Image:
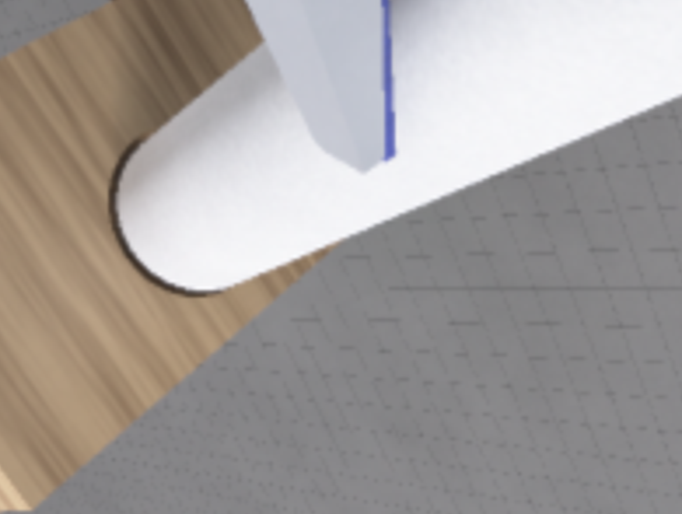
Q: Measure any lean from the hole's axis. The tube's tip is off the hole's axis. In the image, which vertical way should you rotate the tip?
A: Up
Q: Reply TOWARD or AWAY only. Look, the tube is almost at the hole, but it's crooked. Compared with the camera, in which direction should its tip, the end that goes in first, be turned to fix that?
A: TOWARD
